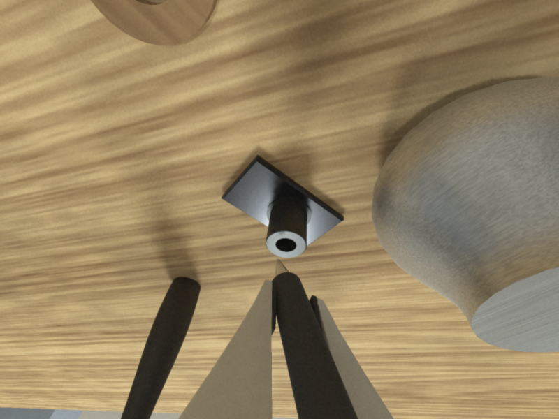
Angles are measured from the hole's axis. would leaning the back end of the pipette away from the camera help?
yes
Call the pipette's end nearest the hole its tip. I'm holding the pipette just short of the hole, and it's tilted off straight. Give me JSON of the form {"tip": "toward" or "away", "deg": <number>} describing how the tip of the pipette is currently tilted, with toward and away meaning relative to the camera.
{"tip": "away", "deg": 25}
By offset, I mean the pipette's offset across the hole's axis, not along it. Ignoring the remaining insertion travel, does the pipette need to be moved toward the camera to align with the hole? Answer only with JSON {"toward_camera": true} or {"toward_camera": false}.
{"toward_camera": true}
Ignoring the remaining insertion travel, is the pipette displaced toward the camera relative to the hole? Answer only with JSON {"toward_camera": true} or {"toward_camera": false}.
{"toward_camera": false}
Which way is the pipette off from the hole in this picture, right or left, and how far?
Left, 2.9 mm
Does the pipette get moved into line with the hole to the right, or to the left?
right
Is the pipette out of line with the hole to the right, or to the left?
left
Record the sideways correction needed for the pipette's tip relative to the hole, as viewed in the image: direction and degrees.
Right, 12°
